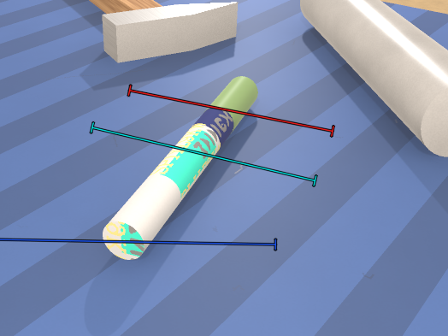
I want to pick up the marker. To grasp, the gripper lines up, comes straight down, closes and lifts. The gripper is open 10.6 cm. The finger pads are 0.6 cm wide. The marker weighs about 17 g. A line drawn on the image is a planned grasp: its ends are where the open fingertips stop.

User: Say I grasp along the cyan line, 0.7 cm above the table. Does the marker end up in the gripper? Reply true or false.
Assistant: true
